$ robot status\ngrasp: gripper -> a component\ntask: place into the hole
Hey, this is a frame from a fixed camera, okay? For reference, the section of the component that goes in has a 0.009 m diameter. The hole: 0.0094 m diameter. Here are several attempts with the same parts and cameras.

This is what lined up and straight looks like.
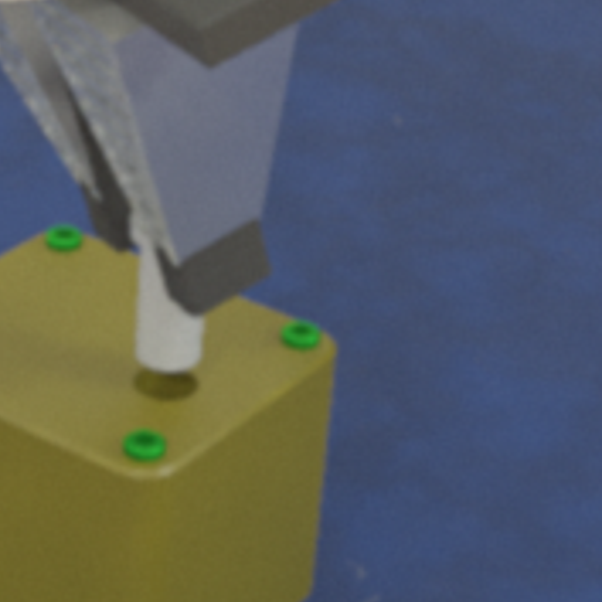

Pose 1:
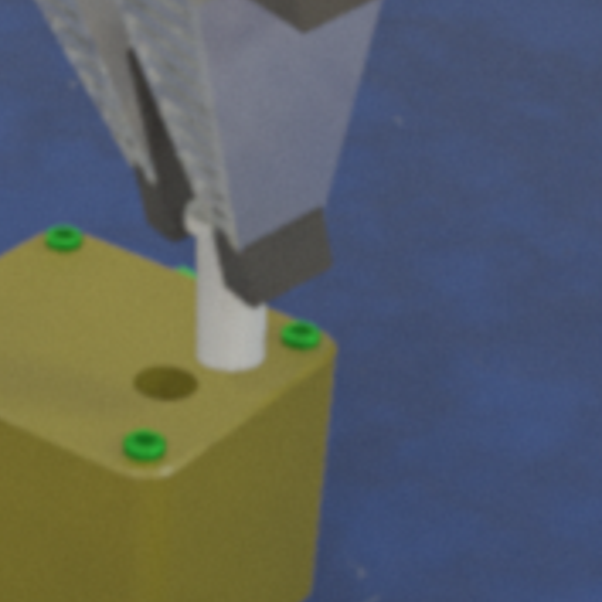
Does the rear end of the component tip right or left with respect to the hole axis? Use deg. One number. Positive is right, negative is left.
-3
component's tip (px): x=230, y=355
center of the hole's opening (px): x=166, y=383
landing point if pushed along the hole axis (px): x=224, y=429
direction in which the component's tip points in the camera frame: [-0.01, 0.92, 0.39]

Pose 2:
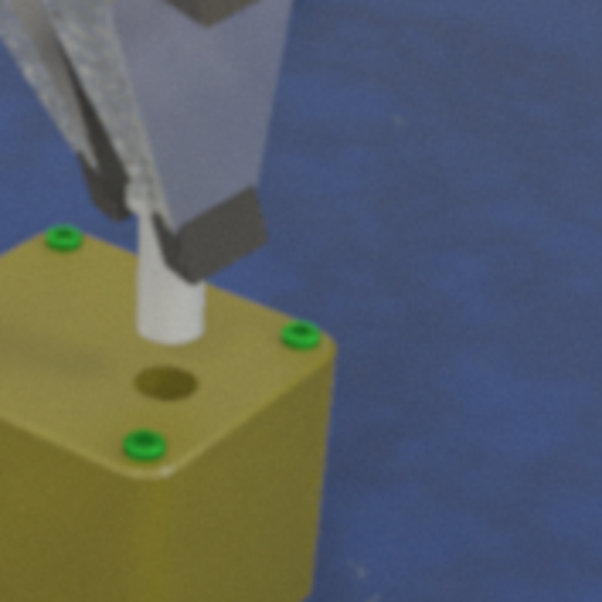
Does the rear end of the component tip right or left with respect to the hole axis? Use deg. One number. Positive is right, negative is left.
-2
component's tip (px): x=170, y=328
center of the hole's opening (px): x=166, y=383
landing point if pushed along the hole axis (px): x=166, y=382
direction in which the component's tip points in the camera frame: [-0.03, 0.91, 0.41]
